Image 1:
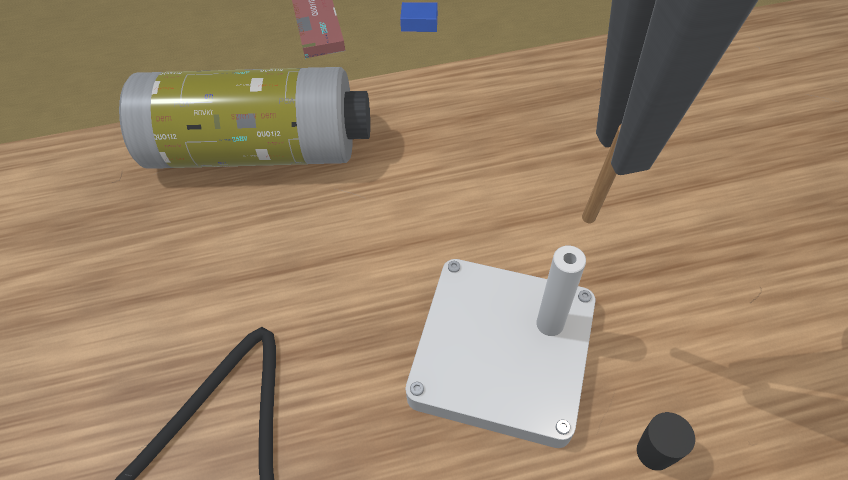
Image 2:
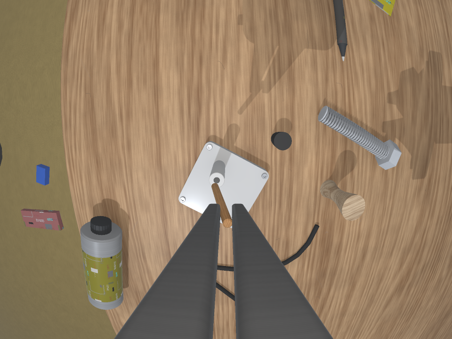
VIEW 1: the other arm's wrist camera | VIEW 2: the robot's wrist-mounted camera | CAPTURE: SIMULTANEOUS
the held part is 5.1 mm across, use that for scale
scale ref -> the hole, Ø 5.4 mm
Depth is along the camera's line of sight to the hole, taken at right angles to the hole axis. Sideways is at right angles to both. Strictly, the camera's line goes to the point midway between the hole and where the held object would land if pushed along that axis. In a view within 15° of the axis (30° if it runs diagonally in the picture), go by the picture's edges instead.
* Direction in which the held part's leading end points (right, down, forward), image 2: [-0.15, -0.26, 0.95]
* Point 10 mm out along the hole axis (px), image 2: (216, 183)
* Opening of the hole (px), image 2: (216, 180)
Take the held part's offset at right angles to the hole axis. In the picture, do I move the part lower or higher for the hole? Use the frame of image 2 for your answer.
Move it lower in the picture.
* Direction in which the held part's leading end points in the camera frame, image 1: [0.03, 0.41, 0.91]
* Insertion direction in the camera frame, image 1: [0.02, 0.56, 0.83]
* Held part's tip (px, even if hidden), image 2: (214, 186)
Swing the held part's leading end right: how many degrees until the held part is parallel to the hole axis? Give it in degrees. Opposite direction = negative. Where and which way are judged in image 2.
9
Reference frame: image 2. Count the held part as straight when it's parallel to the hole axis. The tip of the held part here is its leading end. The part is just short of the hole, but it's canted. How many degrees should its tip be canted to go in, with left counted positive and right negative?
-9°
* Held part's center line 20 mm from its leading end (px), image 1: (600, 192)
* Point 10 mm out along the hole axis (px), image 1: (574, 244)
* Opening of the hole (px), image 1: (569, 258)
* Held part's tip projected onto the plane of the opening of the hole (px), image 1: (576, 256)
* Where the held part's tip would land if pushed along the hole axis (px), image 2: (216, 177)
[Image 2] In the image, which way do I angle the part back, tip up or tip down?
Tip down
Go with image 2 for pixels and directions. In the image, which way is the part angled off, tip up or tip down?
Tip up
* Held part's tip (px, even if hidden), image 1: (588, 217)
